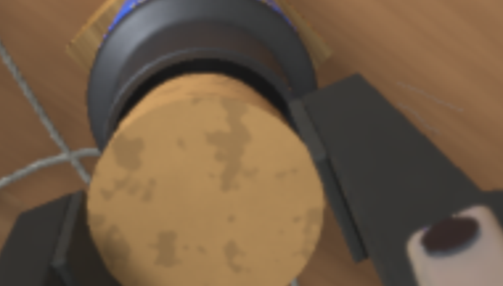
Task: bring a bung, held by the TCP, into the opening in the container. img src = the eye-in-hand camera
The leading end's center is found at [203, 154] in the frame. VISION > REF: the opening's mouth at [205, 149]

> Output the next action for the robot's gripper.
It's lined up and straight, so push it straight in.
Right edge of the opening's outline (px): [298, 144]
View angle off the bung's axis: 17°
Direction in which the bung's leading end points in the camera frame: [0.02, -0.19, 0.98]
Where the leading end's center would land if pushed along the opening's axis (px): [203, 151]
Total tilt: 0°
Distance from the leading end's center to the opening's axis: 0 mm
